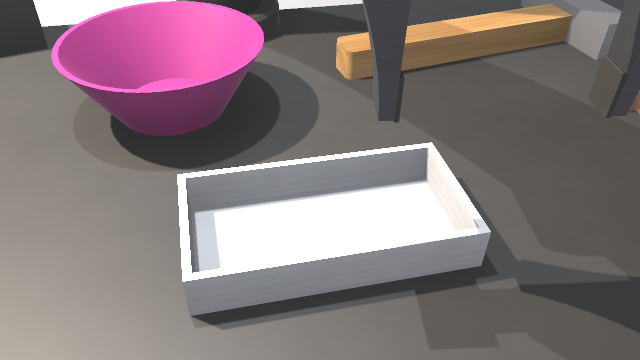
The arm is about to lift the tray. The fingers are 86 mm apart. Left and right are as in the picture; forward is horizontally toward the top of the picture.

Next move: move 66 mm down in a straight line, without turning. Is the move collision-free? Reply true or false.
true
